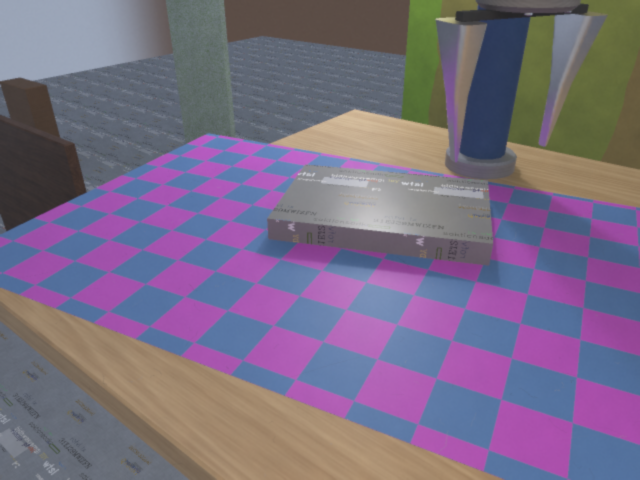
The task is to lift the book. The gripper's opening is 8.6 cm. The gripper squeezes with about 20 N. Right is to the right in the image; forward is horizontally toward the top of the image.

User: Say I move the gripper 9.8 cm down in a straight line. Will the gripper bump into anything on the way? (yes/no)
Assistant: no
